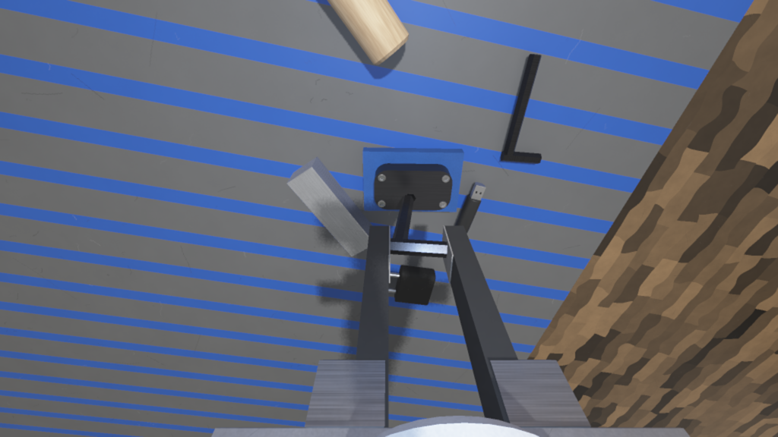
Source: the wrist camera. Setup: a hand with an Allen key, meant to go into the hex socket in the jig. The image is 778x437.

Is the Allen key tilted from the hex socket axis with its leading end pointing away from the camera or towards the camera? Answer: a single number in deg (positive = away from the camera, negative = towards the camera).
8
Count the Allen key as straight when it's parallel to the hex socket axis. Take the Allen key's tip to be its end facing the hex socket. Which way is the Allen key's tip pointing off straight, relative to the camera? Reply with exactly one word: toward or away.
away
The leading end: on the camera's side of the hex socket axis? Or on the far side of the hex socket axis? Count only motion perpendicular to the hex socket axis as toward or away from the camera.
camera's side
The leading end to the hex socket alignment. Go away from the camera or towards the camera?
away
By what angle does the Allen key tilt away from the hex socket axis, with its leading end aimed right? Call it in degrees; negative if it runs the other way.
6
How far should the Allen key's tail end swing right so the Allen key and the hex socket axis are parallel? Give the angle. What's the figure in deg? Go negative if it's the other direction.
6
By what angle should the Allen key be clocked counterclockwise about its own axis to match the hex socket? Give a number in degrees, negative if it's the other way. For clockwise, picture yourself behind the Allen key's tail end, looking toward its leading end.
-1
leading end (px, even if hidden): [408, 199]
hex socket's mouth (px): [410, 198]
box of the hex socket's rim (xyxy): [404, 194, 415, 202]
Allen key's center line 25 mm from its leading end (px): [405, 213]
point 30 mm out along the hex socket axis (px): [412, 219]
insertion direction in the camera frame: [0.00, -0.51, 0.86]
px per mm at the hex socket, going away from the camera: 1.2
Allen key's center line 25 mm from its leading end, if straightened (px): [409, 217]
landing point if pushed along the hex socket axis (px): [407, 191]
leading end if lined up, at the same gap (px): [411, 207]
